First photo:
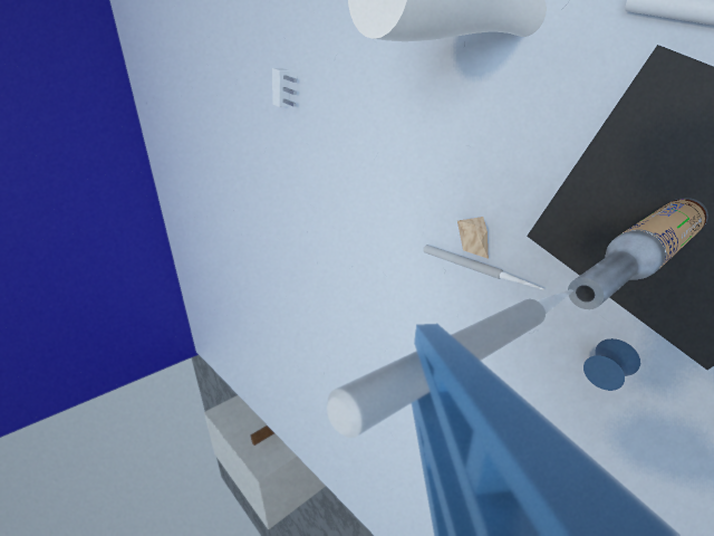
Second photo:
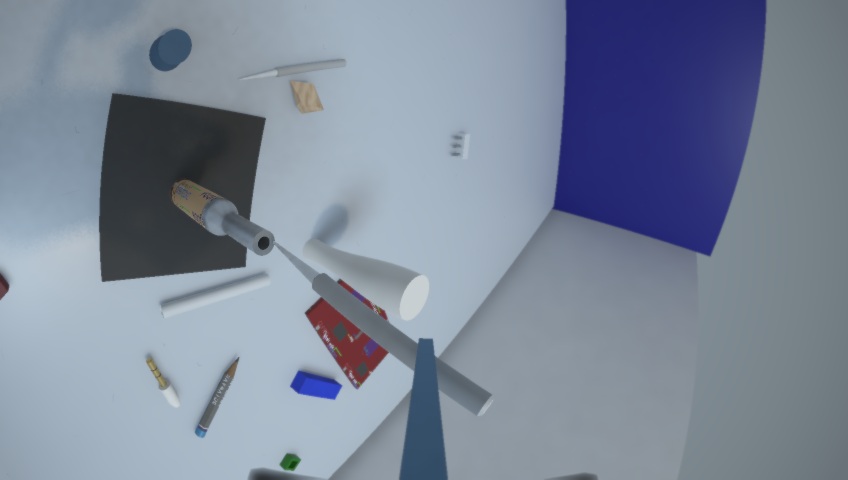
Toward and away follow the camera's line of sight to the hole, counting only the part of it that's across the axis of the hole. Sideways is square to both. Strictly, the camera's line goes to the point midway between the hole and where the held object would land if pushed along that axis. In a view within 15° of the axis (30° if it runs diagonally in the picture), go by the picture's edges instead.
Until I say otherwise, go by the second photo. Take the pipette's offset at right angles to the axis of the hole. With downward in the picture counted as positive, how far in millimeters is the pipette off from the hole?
-2.6 mm
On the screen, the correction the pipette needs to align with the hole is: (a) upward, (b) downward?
(b) downward
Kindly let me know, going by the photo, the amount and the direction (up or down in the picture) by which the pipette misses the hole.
Up, 2.6 mm
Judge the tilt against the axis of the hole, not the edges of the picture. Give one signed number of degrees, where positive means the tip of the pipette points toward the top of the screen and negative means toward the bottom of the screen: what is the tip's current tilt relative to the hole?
8
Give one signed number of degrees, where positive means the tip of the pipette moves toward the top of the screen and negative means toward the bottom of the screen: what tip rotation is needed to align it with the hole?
-8
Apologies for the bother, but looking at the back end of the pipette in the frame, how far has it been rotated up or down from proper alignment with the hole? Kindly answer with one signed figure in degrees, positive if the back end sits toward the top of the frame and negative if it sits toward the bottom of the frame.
-8°
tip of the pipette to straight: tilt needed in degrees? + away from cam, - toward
+6°
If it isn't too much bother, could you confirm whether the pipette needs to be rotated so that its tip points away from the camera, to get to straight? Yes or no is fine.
Yes
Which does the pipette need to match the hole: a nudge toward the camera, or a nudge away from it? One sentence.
It needs a nudge toward the camera.
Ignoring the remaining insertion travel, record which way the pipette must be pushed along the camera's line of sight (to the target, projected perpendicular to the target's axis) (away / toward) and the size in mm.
Toward, 2.6 mm
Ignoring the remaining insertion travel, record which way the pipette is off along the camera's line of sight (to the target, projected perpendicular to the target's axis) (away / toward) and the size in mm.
Away, 2.6 mm
